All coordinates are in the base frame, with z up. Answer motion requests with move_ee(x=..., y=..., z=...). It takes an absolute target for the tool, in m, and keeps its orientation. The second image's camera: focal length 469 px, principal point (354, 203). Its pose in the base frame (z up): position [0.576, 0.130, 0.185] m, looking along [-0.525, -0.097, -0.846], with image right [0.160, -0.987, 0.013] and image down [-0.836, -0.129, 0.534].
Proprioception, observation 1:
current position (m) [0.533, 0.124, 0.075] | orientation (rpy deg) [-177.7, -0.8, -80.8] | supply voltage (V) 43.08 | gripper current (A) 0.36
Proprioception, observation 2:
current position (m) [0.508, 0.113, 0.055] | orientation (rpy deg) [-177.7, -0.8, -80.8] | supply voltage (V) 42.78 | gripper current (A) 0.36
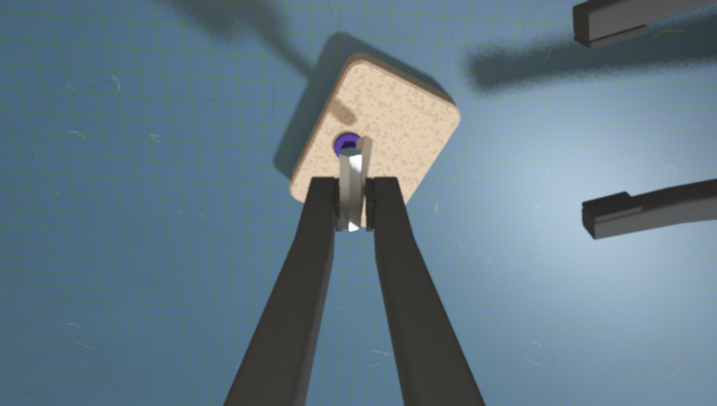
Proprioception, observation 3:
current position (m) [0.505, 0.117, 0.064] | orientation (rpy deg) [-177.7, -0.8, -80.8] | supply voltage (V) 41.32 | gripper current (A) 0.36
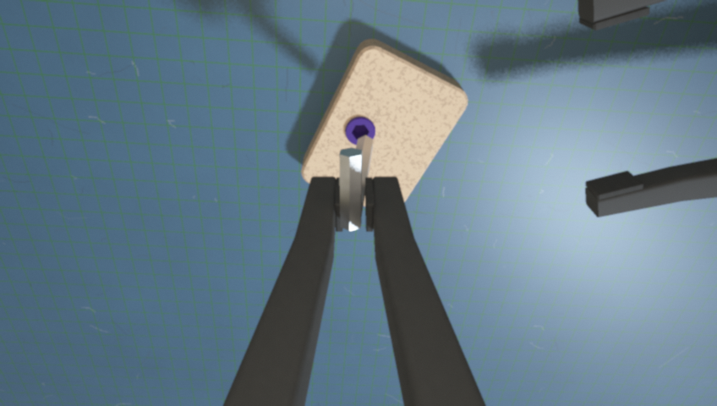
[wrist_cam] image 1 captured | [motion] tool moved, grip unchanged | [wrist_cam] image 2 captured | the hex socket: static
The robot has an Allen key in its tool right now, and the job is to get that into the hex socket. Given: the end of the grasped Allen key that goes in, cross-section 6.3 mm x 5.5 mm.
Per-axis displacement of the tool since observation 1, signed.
[-0.028, -0.007, -0.011]
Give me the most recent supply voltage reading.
41.32 V
